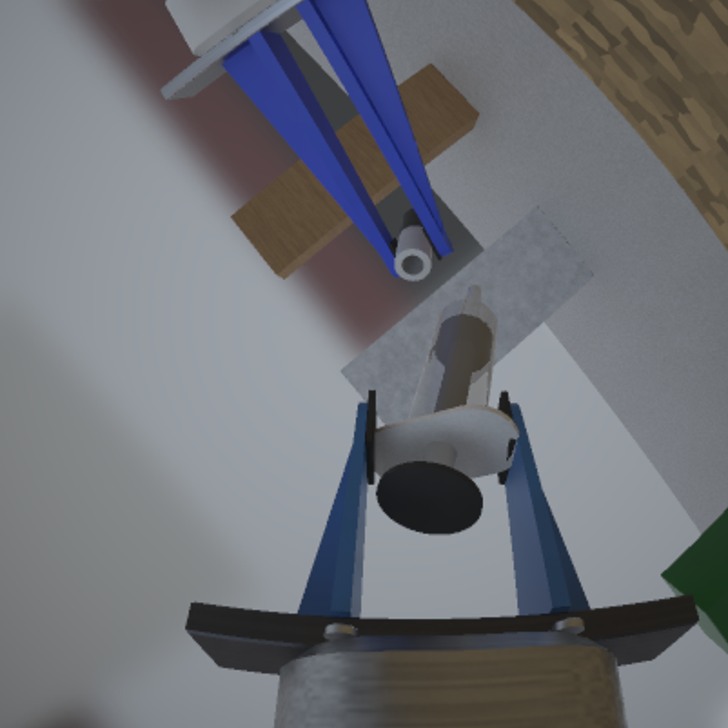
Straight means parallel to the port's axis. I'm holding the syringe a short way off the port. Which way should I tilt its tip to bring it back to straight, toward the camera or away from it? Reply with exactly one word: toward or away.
toward

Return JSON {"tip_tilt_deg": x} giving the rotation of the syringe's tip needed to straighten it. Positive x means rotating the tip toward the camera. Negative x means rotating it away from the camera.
{"tip_tilt_deg": 3.6}

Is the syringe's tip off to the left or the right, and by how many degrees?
The right, 7.9°

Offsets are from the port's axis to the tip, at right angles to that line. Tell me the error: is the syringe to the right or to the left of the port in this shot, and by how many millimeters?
To the right, 22.4 millimeters

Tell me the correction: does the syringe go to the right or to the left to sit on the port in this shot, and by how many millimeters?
To the left, 22.4 millimeters

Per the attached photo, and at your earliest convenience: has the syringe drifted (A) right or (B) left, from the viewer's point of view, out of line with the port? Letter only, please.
A

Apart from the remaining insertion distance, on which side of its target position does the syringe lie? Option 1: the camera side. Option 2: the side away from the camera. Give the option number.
1
